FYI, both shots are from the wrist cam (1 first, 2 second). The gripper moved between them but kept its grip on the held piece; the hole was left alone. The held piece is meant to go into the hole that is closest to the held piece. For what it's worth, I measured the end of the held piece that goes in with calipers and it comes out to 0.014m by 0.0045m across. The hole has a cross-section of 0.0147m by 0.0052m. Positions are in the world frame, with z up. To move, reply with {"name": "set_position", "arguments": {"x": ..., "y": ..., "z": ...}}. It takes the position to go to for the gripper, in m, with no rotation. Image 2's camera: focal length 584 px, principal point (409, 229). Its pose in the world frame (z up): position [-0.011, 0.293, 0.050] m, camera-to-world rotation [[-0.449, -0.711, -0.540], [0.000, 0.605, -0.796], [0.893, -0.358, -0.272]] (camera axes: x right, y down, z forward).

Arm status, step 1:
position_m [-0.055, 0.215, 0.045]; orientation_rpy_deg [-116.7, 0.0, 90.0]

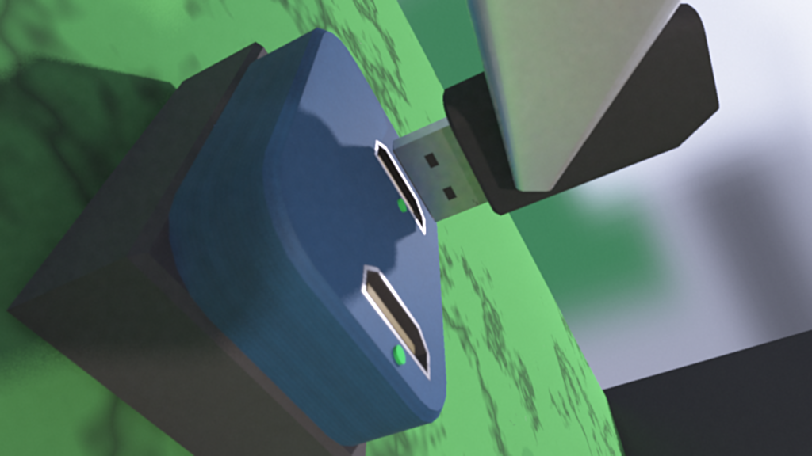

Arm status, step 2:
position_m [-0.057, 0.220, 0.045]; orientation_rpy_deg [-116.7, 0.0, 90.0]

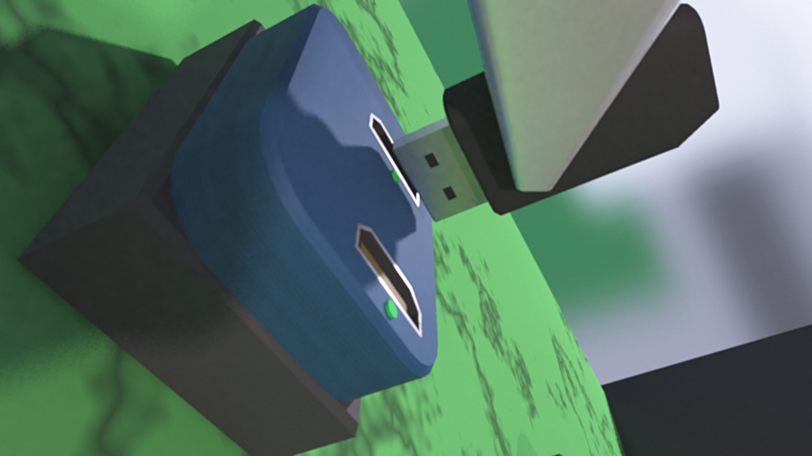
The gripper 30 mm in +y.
{"name": "set_position", "arguments": {"x": -0.057, "y": 0.250, "z": 0.045}}
